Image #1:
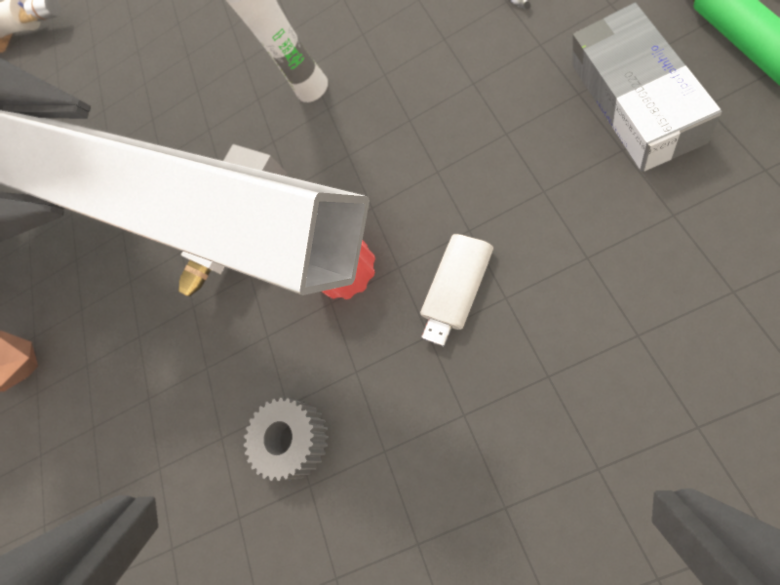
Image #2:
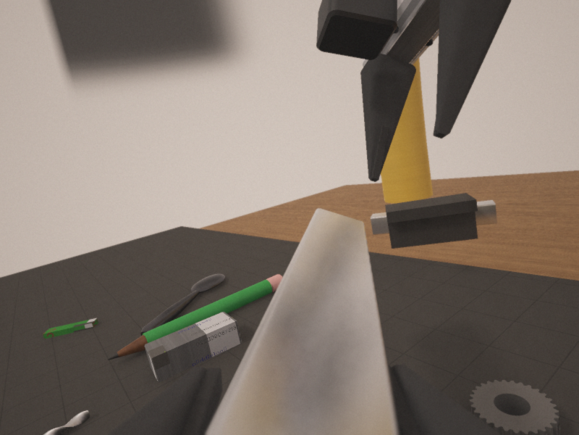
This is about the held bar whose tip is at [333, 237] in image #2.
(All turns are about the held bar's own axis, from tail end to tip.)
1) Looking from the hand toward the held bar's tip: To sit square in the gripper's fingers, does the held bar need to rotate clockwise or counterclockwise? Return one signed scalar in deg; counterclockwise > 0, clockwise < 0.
17
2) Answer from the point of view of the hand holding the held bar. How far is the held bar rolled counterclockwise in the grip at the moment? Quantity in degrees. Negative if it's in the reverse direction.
-17
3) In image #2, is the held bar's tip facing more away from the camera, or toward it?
Away
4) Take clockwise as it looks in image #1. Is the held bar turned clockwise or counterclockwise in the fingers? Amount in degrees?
17° counterclockwise
